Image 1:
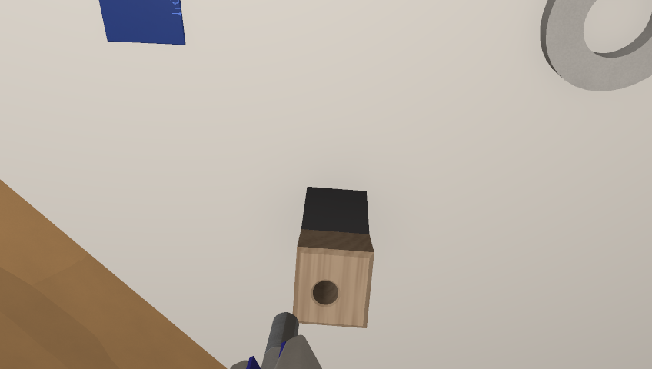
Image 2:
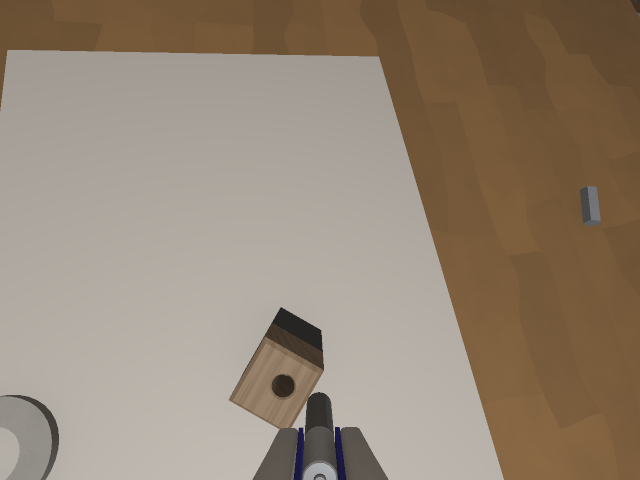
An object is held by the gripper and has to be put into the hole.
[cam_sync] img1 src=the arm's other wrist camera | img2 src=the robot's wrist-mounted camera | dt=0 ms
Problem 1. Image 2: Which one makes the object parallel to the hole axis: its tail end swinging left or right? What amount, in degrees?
0°
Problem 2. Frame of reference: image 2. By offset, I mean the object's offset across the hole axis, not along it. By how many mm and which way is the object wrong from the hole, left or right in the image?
16.8 mm right
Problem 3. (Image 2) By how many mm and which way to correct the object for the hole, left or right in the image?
16.8 mm left
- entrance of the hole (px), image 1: (325, 293)
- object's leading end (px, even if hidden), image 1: (285, 323)
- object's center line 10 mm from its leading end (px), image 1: (283, 336)
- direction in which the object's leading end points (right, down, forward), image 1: [0.01, -0.19, 0.98]
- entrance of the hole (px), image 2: (282, 386)
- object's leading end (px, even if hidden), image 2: (318, 404)
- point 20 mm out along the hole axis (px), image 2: (278, 408)
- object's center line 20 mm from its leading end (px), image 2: (319, 431)
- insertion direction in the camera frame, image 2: [-0.01, 0.01, 1.00]
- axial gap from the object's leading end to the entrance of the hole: 14.9 mm
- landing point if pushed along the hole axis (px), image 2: (318, 388)
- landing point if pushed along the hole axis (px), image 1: (289, 307)
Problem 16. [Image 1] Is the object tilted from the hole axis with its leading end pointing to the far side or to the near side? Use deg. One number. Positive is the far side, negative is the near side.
0
